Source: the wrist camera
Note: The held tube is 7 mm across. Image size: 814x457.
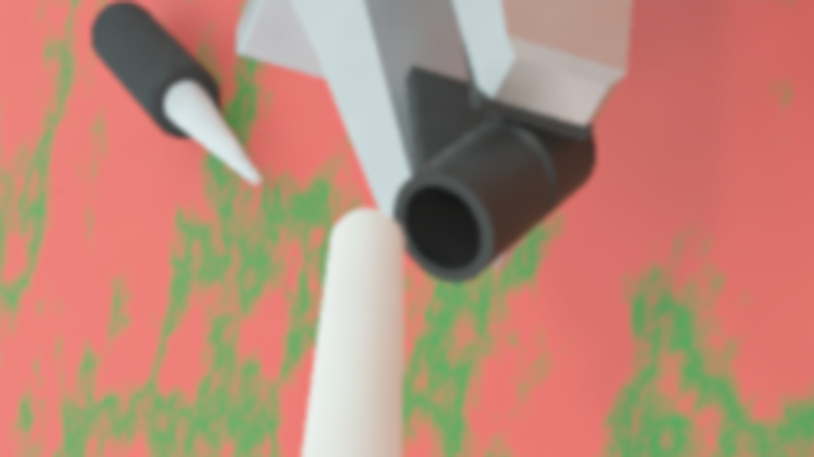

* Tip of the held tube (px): [367, 245]
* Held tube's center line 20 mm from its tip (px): [362, 312]
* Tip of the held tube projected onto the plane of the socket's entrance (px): [442, 188]

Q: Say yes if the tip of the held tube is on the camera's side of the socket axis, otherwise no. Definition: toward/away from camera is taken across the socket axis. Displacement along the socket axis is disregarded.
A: Yes

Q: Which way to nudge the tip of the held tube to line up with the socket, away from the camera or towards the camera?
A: Away

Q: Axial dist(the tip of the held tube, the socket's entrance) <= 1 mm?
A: No
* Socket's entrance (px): [442, 228]
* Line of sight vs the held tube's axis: 16°

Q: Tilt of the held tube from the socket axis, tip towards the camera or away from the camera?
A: Away
